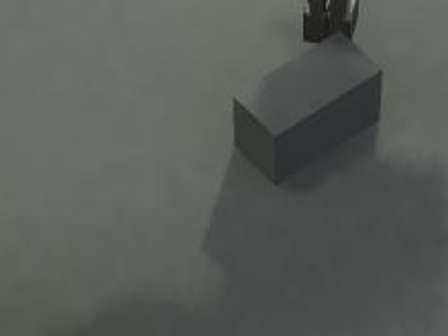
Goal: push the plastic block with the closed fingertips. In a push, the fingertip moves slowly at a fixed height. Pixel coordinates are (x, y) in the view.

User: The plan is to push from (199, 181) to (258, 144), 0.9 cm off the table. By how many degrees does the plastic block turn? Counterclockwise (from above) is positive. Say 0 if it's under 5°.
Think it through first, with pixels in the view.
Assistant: In the view, it goes mostly right.
The center of mass is at (307, 108). Projected to the push's height, it's at (307, 118).
The push's line passes through the center of mass.
Pushing right, through the center of mass, slides it with almost no turn.
Answer: 0
